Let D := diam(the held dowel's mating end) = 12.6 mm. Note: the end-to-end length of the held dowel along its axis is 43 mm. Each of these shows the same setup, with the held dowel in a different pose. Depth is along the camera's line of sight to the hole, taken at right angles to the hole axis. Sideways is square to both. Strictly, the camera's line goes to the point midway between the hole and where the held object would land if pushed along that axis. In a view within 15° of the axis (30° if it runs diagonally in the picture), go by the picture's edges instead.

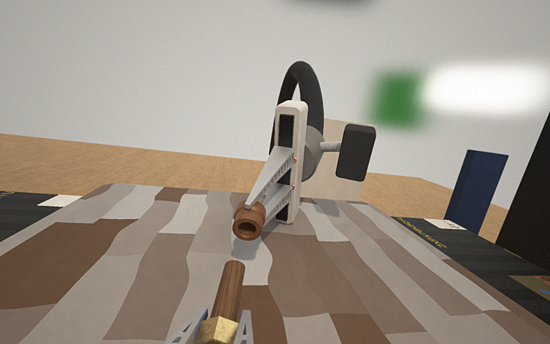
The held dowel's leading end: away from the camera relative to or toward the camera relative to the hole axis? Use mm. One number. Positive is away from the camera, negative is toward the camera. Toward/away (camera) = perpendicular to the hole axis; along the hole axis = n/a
-2.1
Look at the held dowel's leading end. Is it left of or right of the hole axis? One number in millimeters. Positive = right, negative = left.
-1.6
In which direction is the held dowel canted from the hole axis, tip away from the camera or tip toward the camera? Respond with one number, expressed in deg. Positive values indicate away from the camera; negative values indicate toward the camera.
-2.0
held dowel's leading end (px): (234, 267)

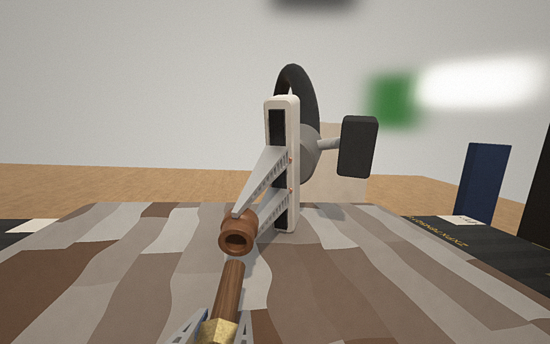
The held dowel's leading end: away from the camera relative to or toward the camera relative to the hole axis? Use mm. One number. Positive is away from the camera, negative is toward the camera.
8.1
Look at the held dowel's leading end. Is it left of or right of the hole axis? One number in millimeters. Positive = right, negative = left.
3.0
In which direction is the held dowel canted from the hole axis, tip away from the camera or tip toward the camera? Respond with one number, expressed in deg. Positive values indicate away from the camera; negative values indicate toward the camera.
-7.4
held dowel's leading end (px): (235, 266)

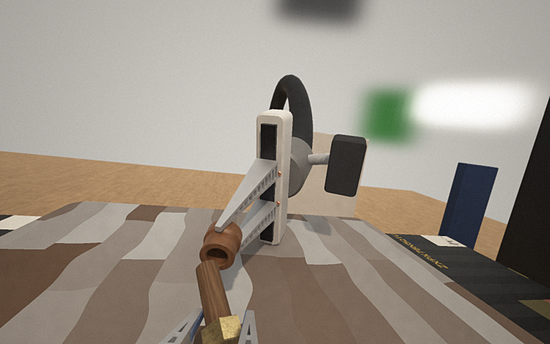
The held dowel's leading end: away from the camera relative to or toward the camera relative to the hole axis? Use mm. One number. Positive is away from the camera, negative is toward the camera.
-0.3
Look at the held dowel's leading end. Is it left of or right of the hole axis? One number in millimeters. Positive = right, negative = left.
-3.5
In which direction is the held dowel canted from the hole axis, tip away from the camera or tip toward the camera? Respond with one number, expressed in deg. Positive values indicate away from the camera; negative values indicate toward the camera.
-2.4
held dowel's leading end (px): (206, 267)

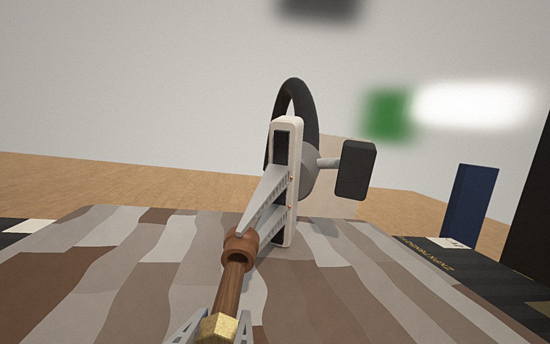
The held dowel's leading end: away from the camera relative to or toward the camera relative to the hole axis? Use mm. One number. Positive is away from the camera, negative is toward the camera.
-2.7
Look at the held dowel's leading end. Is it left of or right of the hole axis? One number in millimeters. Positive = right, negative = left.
-0.6
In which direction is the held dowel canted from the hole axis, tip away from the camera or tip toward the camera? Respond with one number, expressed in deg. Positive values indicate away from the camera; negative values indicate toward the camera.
0.0
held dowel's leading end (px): (234, 270)

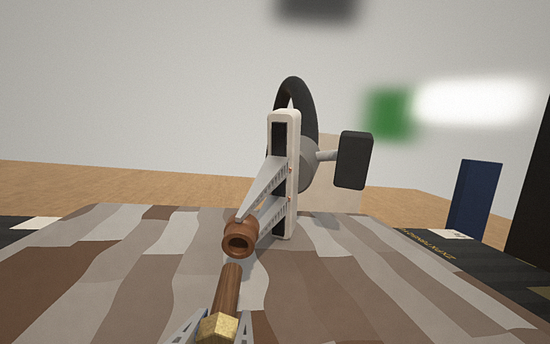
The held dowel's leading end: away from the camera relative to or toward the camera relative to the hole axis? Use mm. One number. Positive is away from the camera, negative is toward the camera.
4.4
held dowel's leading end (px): (232, 270)

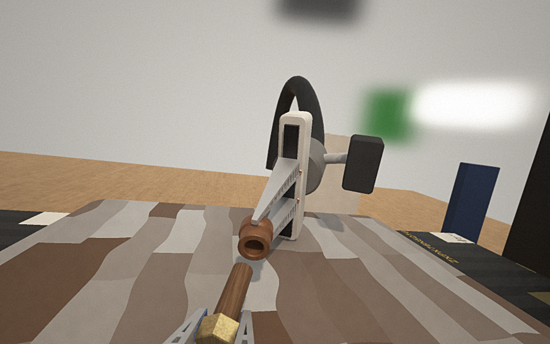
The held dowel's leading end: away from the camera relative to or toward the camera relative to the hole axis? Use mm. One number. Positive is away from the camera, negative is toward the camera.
1.6
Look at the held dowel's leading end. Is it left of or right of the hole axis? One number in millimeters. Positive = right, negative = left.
-4.4
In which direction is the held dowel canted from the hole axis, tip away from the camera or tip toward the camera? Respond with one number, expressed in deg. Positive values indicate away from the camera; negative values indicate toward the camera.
-2.4
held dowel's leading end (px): (242, 270)

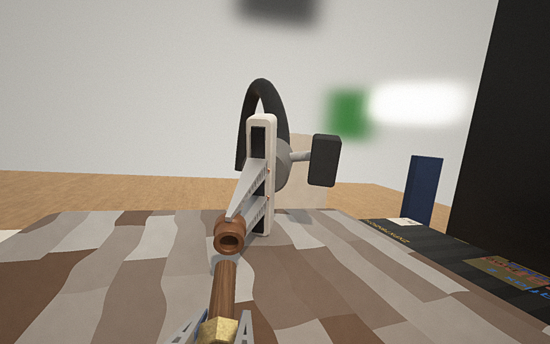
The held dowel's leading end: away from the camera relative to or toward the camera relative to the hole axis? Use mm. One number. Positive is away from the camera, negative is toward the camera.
-5.9
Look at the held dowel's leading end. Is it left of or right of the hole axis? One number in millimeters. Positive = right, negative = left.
-0.5
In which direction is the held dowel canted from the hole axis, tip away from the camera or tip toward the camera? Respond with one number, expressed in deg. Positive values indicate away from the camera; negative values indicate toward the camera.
-7.3
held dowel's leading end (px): (225, 266)

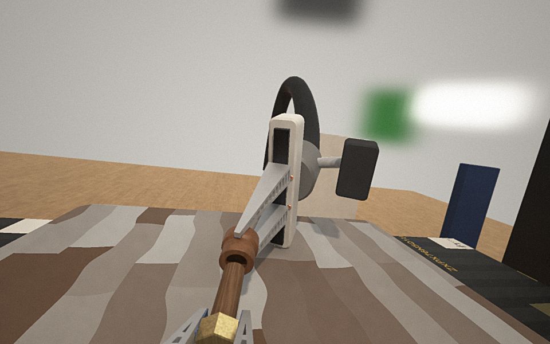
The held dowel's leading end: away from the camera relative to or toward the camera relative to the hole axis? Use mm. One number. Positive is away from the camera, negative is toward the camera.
0.0
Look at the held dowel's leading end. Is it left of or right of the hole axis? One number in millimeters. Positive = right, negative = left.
0.0
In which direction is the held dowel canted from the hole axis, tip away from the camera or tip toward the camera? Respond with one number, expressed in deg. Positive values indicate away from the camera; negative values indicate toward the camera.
0.0
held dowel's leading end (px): (234, 270)
